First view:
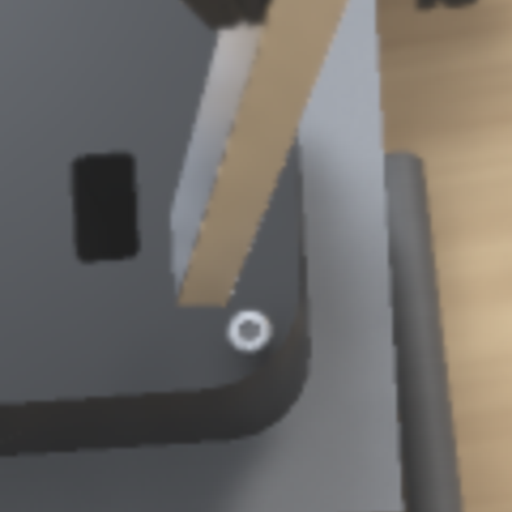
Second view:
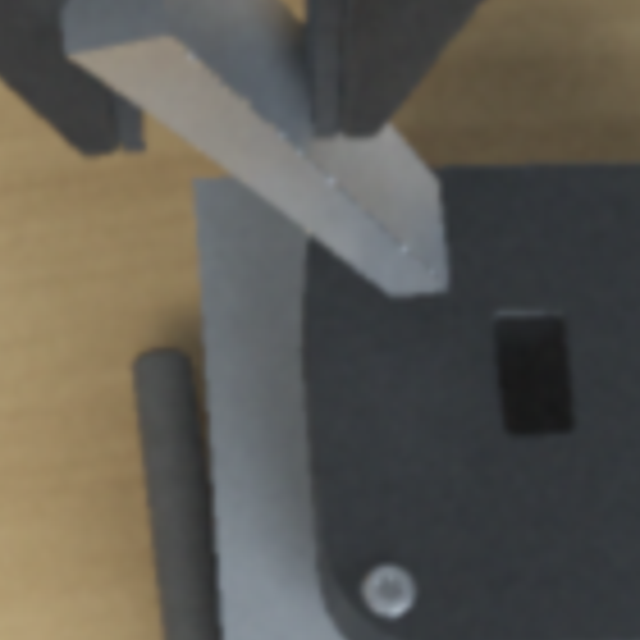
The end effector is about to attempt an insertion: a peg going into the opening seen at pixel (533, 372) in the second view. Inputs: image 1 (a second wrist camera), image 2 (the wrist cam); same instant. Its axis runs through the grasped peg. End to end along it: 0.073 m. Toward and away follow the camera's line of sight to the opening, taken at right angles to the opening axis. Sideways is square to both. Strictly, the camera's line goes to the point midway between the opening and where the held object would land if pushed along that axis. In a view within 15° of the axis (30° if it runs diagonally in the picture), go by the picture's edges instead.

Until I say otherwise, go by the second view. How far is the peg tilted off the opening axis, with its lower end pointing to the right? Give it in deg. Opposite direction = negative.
12

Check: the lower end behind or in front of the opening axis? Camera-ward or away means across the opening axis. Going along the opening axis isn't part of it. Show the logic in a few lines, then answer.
The second view: lower end at [413, 237], opening at [533, 372]
The first view: lower end at [199, 258], opening at [105, 207]
Let g be the gap along the axis, d the offset away from the second view's camera, and s the offset to the right in the second view
s ≈ -14.2 mm
In the second view it looks 5.3 mm out along the axis: 0.3 g + 0.94 d + 0.14 s = 5.3
In the first view it looks -8.4 mm out along the axis: 0.4 g - 0.61 d + 0.68 s = -8.4
Solving: g = 10.1 mm, d = 4.5 mm
Final answer: Behind

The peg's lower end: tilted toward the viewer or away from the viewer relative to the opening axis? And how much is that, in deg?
13 degrees away

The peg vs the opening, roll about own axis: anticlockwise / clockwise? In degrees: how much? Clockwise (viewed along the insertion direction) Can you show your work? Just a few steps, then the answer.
Across its lower end, its midline runs from [384, 241] to [443, 234]
Matched to the opening, that would run from [384, 241] to [443, 234]
So it's rolled about 0°
Final answer: 0 degrees
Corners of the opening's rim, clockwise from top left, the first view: [72, 158], [133, 153], [137, 256], [77, 261]
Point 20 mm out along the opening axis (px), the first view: [65, 127]
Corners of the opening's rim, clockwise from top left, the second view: [492, 314], [562, 312], [574, 431], [503, 433]
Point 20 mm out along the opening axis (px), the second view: [568, 309]
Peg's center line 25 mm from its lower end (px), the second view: [346, 171]
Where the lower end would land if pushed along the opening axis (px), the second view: [405, 273]
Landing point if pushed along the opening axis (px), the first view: [211, 291]

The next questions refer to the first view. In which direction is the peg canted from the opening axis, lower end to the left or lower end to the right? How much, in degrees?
18 degrees left
